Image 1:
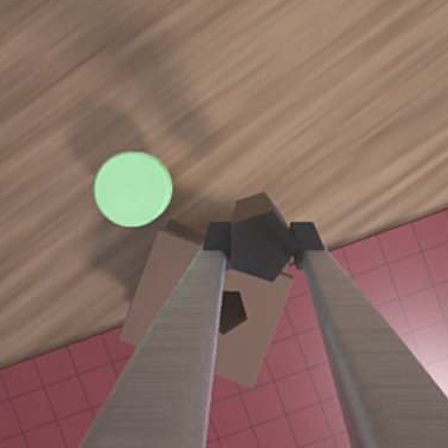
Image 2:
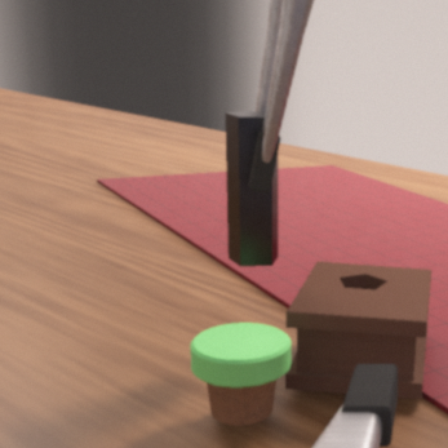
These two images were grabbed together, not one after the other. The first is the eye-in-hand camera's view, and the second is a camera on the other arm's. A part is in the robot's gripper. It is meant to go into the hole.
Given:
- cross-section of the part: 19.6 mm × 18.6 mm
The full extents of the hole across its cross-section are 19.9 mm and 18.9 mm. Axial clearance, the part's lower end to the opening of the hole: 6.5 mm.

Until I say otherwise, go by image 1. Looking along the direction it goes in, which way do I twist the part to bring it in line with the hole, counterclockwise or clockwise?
Twist it 20° clockwise.

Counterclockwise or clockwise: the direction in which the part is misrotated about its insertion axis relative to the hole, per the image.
counterclockwise

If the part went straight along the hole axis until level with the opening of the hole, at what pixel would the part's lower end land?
(256,213)

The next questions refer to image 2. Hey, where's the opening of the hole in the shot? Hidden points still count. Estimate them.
(362,281)

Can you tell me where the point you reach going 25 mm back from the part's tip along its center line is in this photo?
(253,198)

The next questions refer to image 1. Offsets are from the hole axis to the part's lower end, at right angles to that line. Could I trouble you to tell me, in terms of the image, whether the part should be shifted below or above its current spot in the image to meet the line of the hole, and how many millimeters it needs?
Below, 41.1 mm

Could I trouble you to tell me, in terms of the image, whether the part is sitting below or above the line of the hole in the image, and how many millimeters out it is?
Above, 41.1 mm

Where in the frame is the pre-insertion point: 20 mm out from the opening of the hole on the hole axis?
(221,330)

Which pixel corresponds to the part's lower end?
(256,215)

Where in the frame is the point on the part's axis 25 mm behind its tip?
(258,226)

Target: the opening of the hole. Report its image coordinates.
(224,310)

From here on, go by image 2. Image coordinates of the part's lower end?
(254,259)

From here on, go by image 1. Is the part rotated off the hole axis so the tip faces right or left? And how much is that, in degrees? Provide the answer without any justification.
0°

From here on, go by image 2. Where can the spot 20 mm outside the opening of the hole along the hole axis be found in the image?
(364,233)

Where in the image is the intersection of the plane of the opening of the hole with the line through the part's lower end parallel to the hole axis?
(254,275)

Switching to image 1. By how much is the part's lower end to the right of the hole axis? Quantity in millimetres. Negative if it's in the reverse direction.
13.5
